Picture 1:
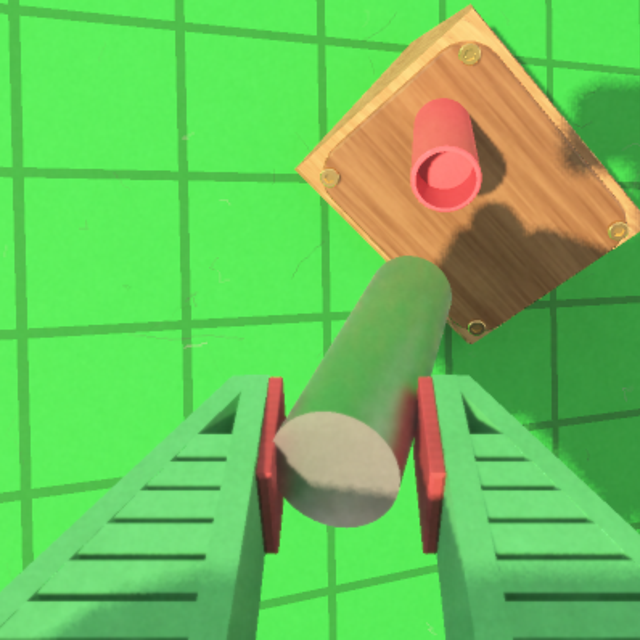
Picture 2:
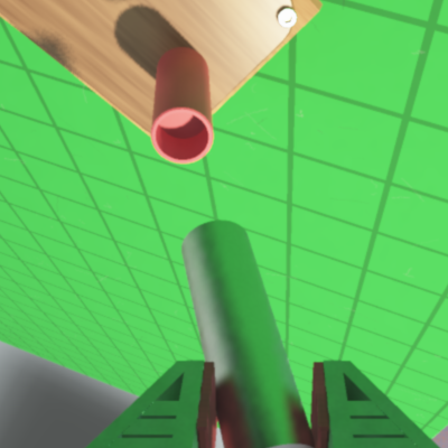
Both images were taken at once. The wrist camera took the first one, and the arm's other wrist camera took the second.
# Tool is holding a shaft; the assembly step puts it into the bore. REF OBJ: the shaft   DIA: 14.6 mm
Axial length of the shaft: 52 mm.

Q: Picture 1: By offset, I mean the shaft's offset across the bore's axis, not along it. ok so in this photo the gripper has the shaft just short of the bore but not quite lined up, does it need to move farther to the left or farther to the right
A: farther to the right
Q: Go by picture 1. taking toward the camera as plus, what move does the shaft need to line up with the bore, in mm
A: +1.1 mm
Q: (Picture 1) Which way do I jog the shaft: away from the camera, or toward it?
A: toward
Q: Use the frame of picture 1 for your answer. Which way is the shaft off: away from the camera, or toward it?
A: away
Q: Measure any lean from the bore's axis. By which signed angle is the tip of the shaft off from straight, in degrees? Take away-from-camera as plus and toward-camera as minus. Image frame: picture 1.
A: +8.5°
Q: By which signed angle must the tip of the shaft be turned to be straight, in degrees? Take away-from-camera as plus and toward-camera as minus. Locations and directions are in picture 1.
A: -8.5°
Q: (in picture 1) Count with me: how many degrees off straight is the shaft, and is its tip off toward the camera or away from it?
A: 8.5 degrees, away from the camera.
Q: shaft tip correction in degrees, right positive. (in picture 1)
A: -7.7
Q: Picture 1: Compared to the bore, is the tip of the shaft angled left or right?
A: Right.
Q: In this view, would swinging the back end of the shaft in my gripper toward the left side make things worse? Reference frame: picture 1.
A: Yes
